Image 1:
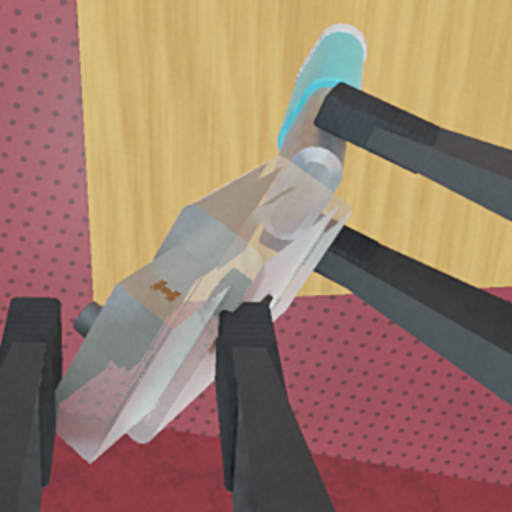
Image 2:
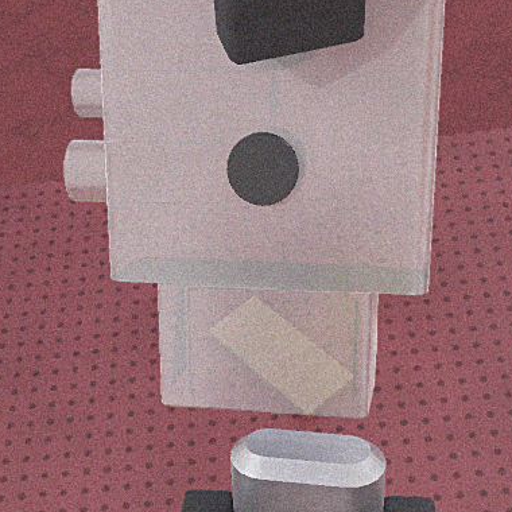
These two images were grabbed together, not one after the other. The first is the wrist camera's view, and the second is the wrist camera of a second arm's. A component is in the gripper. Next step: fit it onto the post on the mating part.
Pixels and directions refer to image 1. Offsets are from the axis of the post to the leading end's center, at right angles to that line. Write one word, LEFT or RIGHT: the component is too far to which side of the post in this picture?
LEFT
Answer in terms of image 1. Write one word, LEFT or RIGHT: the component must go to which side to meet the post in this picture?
RIGHT
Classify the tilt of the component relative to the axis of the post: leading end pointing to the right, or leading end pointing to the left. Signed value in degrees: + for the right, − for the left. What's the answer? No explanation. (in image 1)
16
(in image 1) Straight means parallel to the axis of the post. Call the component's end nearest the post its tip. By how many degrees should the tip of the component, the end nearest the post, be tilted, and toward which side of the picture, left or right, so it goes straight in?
16° to the left
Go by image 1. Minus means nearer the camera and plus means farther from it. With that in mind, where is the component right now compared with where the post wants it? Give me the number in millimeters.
+4 mm
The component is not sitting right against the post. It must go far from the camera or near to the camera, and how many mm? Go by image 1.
Near to the camera, by 4 mm.
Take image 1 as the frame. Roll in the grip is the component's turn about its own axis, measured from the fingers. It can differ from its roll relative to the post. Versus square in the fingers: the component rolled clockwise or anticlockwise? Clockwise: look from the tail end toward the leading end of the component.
clockwise
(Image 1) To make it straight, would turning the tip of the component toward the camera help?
Yes
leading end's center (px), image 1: (285, 237)
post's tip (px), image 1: (300, 198)
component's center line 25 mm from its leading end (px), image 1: (227, 281)
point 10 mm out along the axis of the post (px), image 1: (294, 220)
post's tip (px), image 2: (307, 446)
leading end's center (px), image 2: (271, 392)
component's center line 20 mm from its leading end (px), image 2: (272, 230)
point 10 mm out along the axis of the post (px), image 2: (307, 382)
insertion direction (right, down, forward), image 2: [0.02, 0.82, 0.57]
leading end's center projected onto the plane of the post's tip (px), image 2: (273, 445)
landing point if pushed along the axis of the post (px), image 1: (290, 218)
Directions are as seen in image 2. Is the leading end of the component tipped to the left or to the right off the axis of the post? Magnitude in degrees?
1° left
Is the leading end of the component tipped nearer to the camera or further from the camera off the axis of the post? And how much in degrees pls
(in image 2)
16° nearer
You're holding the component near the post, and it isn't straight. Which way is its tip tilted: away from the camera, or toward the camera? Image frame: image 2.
toward
